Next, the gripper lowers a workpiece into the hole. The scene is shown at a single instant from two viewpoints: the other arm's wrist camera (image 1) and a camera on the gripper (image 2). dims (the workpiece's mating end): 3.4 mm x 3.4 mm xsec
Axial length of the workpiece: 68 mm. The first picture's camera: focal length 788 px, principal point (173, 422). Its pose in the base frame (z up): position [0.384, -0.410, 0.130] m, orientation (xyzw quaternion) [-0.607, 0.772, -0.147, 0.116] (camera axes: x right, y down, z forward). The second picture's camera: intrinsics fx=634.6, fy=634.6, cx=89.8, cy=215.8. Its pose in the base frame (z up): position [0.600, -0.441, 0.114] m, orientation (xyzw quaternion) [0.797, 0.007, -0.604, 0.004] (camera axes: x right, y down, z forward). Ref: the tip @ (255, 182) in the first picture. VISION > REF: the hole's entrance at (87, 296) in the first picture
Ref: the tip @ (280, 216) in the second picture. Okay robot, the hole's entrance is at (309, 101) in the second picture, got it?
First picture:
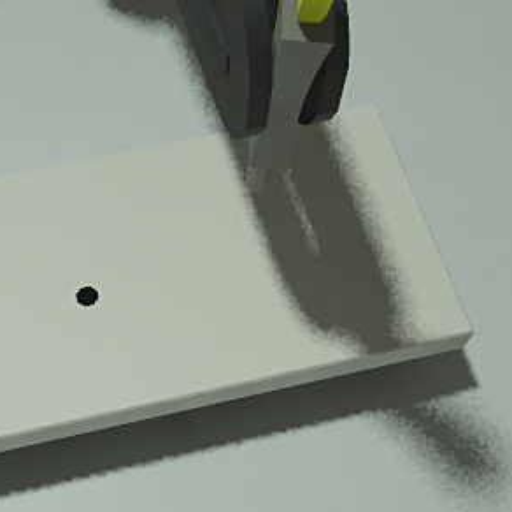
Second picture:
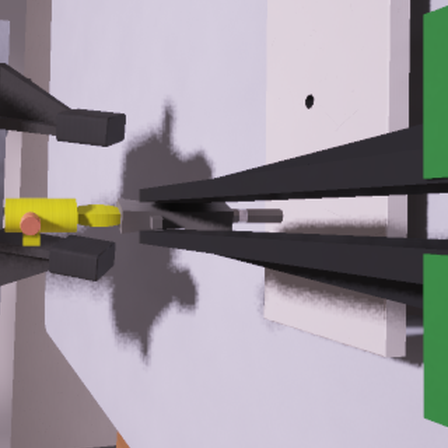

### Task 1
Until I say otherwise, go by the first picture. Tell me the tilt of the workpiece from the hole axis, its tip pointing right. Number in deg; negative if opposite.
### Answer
-2

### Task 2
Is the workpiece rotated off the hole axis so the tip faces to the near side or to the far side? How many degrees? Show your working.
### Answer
Tip at (255, 182)
30 mm back along its center line: (290, 61)
If it were straight, that would be at (278, 26)
The difference has a component of 31.8 px to the near side
At about 6.13 px/mm, that's 31.8 / 6.13 = 5.2 mm
Its tail end leans asin(5.2 / 30) = 10° that way, so its tip points to the far side
Final answer: Far side, 10°

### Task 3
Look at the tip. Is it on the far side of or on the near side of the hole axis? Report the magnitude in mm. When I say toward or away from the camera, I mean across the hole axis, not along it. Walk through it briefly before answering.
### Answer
The first picture: tip at (255, 182), hole at (87, 296)
The second picture: tip at (280, 216), hole at (309, 101)
Let g be the gap along the axis, d the offset away from the first picture's camera, and s the offset to the right in the first picture
s ≈ 27.8 mm
In the first picture it looks 12.8 mm out along the axis: 0.52 g + 0.84 d - 0.17 s = 12.8
In the second picture it looks 3.5 mm out along the axis: 0.83 g - 0.56 d + 0.02 s = 3.5
Solving: g = 12.4 mm, d = 13.2 mm
Final answer: Far side, 13.2 mm

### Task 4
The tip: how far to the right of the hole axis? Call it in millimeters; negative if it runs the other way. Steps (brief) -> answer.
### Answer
Tip at (255, 182), hole at (87, 296)
Gap along the axis ≈ 12.4 mm
Pushed straight in, it lands at (248, 229)
Its miss has a component of 161.9 px right
Scale that way ≈ 5.82 px/mm
Offset = 161.9 / 5.82 = 27.8 mm
Final answer: 27.8
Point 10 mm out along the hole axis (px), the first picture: (80, 263)
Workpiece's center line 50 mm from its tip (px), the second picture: (80, 215)
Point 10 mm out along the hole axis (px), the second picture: (276, 99)
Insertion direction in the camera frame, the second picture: [0.96, 0.00, 0.27]
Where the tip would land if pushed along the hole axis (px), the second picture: (323, 216)

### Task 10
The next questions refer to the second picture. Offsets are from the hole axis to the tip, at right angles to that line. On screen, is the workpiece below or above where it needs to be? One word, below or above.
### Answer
below

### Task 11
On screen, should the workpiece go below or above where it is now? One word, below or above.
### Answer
above
